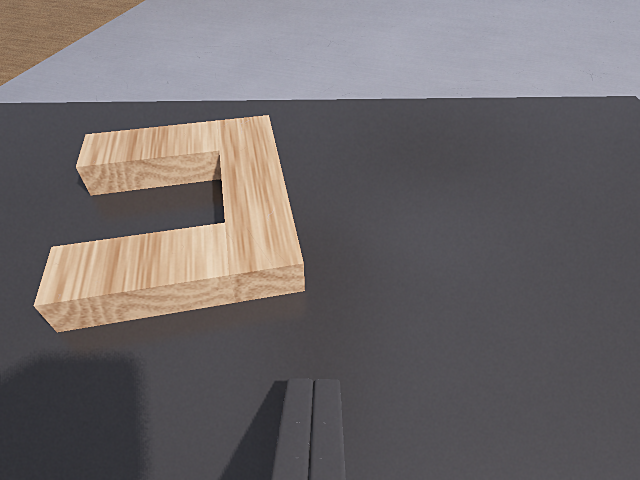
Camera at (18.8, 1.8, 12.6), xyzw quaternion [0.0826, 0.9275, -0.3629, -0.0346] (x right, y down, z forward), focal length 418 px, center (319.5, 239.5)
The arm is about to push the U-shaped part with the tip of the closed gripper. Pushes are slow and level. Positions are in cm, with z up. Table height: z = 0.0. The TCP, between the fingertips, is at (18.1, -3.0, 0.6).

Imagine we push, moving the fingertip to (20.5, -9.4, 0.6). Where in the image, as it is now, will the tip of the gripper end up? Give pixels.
(223, 248)

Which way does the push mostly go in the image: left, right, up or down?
up

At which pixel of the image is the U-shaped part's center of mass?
(198, 201)

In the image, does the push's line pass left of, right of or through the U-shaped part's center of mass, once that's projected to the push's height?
Through it

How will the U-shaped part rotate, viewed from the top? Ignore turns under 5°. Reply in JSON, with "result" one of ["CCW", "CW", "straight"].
{"result": "straight"}

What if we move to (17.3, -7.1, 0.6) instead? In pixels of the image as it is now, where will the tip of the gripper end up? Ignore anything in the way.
(315, 284)
